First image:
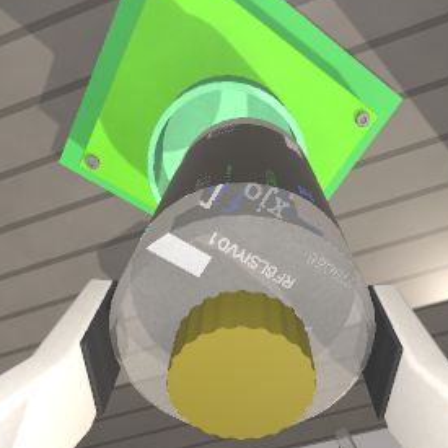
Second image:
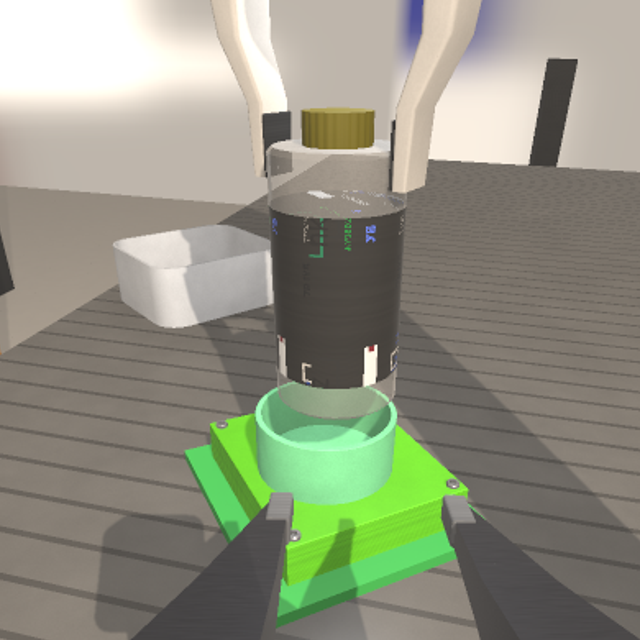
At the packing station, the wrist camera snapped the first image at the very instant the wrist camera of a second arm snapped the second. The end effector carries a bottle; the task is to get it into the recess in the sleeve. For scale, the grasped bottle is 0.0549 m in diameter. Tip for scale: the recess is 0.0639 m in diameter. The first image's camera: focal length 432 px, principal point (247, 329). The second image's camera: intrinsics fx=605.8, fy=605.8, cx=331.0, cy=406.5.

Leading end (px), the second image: (336, 391)
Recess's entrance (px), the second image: (326, 410)

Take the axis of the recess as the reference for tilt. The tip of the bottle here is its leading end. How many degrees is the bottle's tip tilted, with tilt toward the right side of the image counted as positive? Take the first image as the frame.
2°

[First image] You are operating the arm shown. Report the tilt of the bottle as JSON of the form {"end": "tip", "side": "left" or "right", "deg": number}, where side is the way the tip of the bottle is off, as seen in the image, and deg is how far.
{"end": "tip", "side": "right", "deg": 2}
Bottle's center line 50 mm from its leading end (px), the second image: (337, 289)
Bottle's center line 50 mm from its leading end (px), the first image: (244, 238)
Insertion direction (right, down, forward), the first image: [-0.03, -0.57, 0.82]
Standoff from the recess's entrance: 13.9 mm
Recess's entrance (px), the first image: (228, 173)
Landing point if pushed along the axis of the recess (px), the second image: (335, 416)
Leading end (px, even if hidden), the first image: (245, 190)
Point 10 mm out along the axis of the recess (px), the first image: (227, 180)
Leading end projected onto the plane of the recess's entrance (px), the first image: (244, 180)

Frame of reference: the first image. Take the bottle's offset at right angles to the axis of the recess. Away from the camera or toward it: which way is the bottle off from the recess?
away
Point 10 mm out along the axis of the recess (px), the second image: (326, 392)
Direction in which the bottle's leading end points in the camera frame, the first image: [0.00, -0.57, 0.82]

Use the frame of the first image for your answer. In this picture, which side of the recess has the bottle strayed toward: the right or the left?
It has strayed toward the right.

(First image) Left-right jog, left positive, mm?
7.0 mm
